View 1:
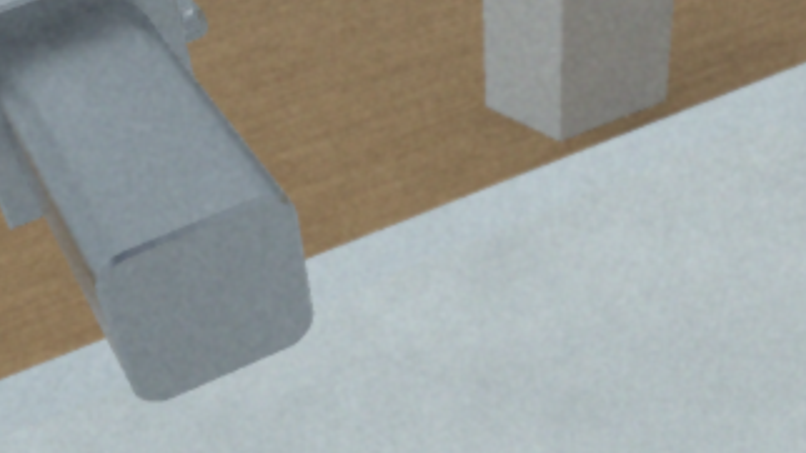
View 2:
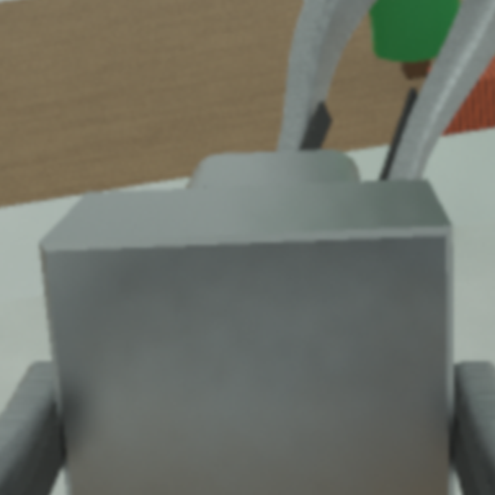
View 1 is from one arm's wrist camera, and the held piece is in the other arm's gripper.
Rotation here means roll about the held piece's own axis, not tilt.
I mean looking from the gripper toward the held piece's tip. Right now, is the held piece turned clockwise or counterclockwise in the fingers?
counterclockwise
